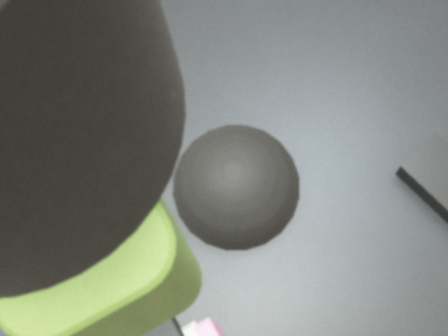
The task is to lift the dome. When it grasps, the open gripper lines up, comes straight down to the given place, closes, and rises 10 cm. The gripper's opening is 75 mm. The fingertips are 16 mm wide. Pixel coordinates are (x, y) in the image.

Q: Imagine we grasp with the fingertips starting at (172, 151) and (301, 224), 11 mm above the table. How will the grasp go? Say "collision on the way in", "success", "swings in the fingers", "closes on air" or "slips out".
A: success
